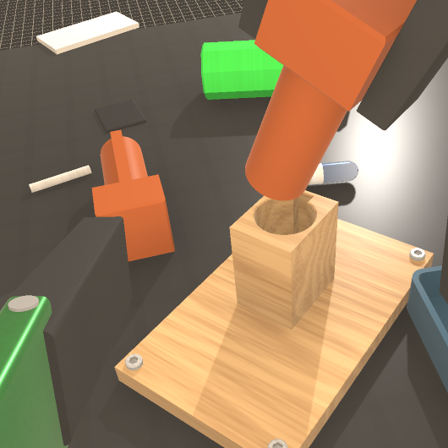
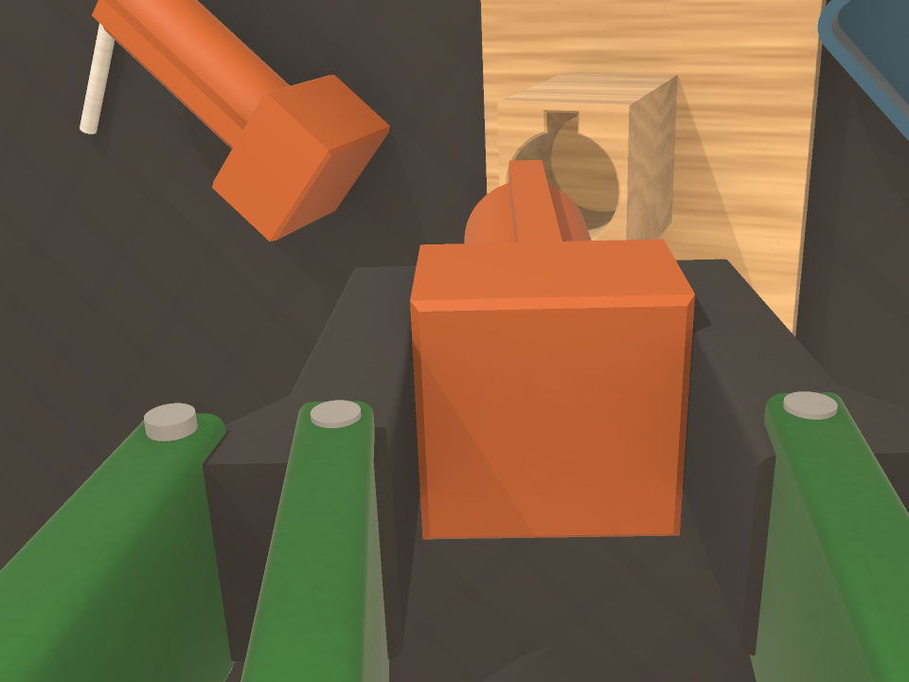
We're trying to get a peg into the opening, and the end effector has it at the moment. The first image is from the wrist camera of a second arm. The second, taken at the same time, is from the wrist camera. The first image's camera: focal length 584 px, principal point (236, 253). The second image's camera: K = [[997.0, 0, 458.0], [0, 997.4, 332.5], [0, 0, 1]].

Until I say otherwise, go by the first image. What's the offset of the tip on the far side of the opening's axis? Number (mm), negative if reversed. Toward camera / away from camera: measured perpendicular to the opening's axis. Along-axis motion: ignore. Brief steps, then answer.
The first image: tip at (276, 175), opening at (284, 214)
The second image: tip at (525, 240), opening at (561, 189)
Let g be the gap along the axis, d the offset away from the first image's camera, and s the offset to the right in the first image
s ≈ -2.7 mm
In the first image it looks 13.9 mm out along the axis: 0.79 g + 0.62 d = 13.9
In the second image it looks 3.6 mm across the axis (down is positive): -1.0 d + 0.08 s = 3.6
Solving: g = 20.6 mm, d = -3.8 mm
Answer: -3.8
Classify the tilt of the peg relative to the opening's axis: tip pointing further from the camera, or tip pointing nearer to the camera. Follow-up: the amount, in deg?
further, 14°
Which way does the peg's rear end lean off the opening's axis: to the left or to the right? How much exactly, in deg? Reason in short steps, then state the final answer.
Tip at (276, 175)
50 mm back along its center line: (328, 59)
If it were straight, that would be at (272, 33)
The difference has a component of 55.4 px to the right
At about 3.48 px/mm, that's 55.4 / 3.48 = 15.9 mm
Its rear end leans asin(15.9 / 50) = 19° that way, so its tip points to the left
Answer: right, 19°
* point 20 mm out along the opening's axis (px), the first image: (283, 170)
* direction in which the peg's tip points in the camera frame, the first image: [-0.24, 0.54, 0.80]
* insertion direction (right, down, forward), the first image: [0.07, 0.74, 0.66]
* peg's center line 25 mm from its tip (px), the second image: (532, 286)
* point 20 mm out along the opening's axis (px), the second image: (527, 215)
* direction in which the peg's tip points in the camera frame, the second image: [0.02, -0.38, 0.92]
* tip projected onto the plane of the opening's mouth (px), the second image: (561, 212)
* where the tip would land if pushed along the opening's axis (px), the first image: (277, 220)
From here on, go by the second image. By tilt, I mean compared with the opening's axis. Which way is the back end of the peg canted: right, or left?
It's canted right.
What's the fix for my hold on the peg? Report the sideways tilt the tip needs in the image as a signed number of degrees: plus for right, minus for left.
23°
